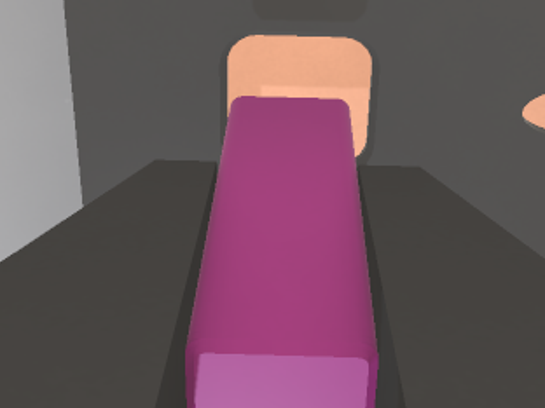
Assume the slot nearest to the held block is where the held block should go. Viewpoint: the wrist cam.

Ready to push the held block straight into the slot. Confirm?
Yes. It's lined up and straight, so slide it straight in.
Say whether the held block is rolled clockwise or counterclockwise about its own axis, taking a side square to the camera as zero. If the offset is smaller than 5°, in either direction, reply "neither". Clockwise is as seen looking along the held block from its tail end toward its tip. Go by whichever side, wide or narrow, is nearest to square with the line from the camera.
neither
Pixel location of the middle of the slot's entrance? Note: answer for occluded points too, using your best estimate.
(298, 106)
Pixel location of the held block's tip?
(288, 148)
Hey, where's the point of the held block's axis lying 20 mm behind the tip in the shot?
(286, 234)
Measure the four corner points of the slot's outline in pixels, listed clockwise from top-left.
(226, 36), (374, 40), (365, 171), (227, 167)
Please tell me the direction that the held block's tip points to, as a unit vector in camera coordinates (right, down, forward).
[0.02, -0.45, 0.90]
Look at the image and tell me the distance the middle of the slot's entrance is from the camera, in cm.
12.1 cm
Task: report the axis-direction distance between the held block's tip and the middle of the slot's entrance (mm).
12.7
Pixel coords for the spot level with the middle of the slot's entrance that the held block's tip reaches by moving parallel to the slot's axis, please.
(290, 106)
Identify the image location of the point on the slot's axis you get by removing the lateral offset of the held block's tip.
(298, 147)
